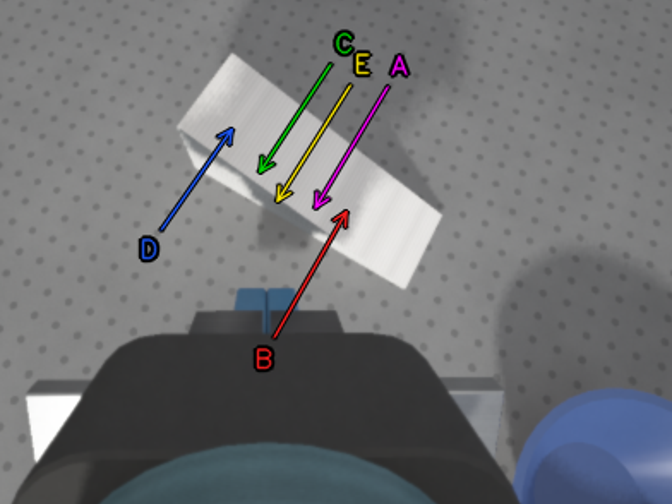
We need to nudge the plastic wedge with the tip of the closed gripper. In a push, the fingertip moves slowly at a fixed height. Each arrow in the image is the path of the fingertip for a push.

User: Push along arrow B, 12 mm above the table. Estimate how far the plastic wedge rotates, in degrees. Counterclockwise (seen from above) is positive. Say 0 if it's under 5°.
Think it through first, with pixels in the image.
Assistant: The push goes from [274, 337] to [346, 211].
In the image, it goes mostly up.
The center of mass is at [287, 164].
The push's line passes right of the center of mass.
Pushing up, right of the center of mass, turns it counterclockwise.
Answer: 20
